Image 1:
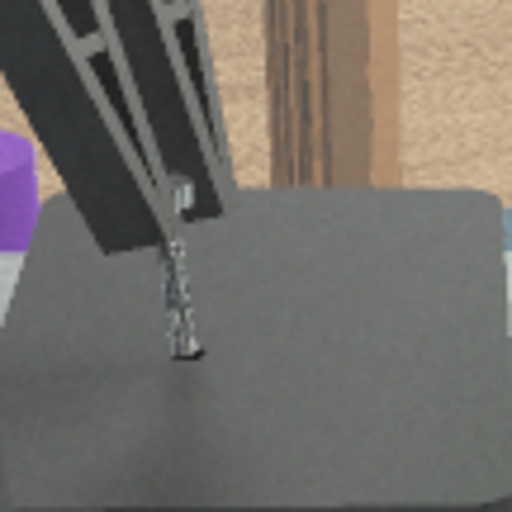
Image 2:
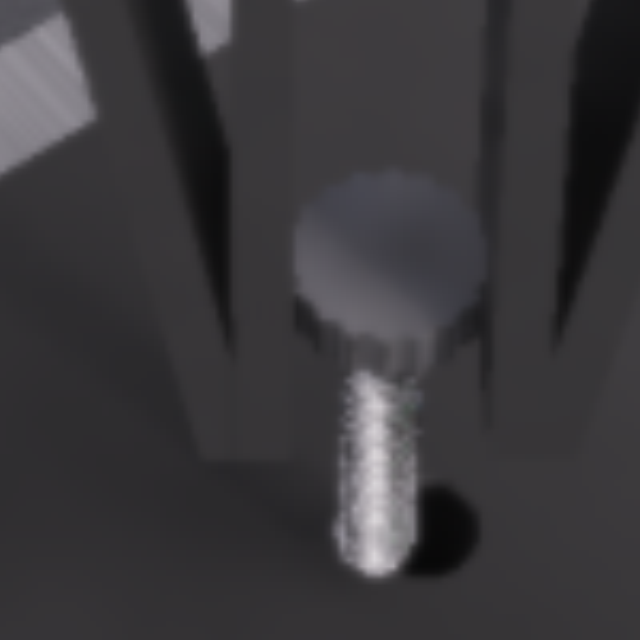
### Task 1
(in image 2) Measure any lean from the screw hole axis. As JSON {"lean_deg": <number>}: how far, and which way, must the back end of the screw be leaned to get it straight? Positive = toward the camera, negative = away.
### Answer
{"lean_deg": 5.0}
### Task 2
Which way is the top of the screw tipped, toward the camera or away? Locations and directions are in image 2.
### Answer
away
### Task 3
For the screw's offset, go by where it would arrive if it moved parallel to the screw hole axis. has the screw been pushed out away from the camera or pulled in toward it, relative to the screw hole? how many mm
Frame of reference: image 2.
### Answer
pulled in toward the camera, 1 mm
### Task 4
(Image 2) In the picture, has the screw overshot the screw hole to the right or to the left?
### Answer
It has overshot to the left.
